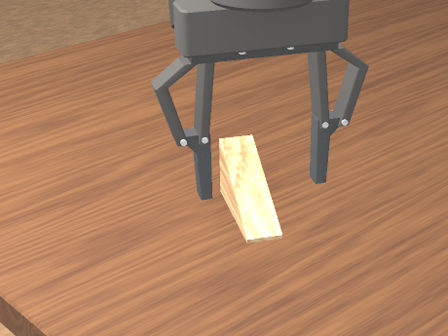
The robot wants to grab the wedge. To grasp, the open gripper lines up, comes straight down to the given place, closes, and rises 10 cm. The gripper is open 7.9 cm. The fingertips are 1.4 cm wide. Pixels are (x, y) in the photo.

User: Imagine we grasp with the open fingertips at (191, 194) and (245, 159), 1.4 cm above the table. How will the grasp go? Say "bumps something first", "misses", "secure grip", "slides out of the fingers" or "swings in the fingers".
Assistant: slides out of the fingers
